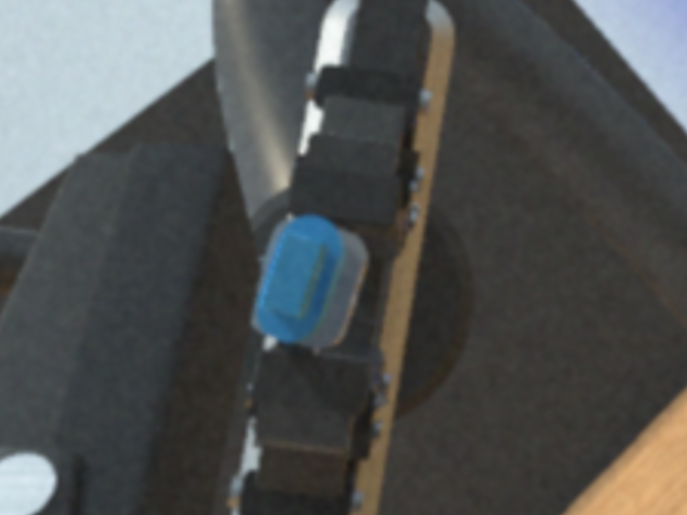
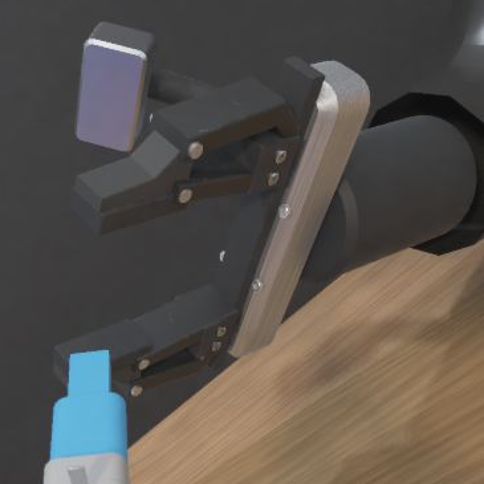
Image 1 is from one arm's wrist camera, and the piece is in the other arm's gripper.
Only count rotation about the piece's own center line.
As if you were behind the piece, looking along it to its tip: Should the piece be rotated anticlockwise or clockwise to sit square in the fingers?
clockwise
